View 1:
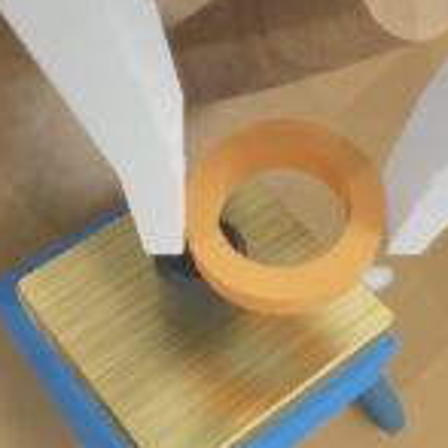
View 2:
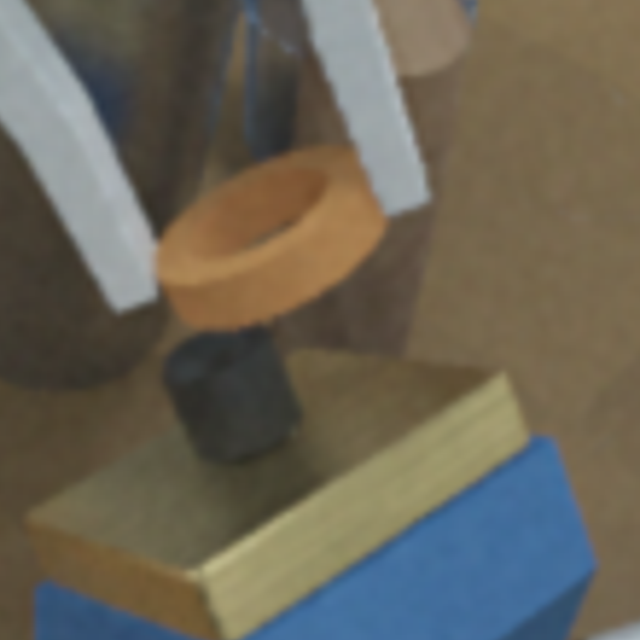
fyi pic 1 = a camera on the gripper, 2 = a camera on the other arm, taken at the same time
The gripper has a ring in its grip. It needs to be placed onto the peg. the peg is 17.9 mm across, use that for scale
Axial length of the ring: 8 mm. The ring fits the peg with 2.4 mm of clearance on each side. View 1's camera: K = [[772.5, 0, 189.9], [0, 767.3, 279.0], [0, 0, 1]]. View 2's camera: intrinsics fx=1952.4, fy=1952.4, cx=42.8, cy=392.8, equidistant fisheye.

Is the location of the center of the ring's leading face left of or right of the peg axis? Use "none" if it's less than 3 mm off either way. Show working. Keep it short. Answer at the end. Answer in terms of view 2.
Leading end at (282,259), peg at (210,341)
Gap along the axis ≈ 8.1 mm
Pushed straight on, it lands at (302,309)
Its miss has a component of 97.3 px right
Scale that way ≈ 6.87 px/mm
Offset = 97.3 / 6.87 = 14.2 mm
Answer: Right
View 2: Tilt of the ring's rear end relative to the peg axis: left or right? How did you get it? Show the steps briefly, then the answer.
Leading end at (282,259)
10 mm back along its center line: (250,202)
If it were straight, that would be at (256,195)
The difference has a component of 8.0 px left
At about 7.03 px/mm, that's 8.0 / 7.03 = 1.1 mm
Its rear end leans asin(1.1 / 10) = 6° that way, so its leading end points right
Answer: Left
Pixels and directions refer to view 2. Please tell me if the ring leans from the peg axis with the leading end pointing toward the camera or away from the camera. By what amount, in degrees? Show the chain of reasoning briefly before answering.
If it were straight, the ring would be seen about 75° from end-on
It's seen about 67° from end-on
Its rear end leans 75 - 67 = 8° toward the camera, so its leading end points away from the camera
Answer: 8° away
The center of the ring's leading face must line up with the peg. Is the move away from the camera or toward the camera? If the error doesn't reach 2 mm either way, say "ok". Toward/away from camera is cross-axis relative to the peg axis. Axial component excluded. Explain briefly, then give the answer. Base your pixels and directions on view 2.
View 2: leading end at (282,259), peg at (210,341)
View 1: leading end at (282,225), peg at (200,247)
Let g be the gap along the axis, d the offset away from view 2's camera, and s the offset to the right in view 2
s ≈ 14.2 mm
In view 2 it looks 6.9 mm out along the axis: 0.96 g + 0.27 d - 0.01 s = 6.9
In view 1 it looks 4.0 mm out along the axis: 0.53 g + 0.83 d + 0.15 s = 4.0
Solving: g = 8.2 mm, d = -3.0 mm
Answer: Away
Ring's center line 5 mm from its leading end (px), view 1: (282,213)
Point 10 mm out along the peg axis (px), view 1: (200,216)
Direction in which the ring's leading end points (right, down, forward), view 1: [0.10, 0.34, 0.93]
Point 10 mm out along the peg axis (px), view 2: (184,279)
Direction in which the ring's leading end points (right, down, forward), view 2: [0.49, 0.78, 0.39]
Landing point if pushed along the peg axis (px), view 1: (277,249)
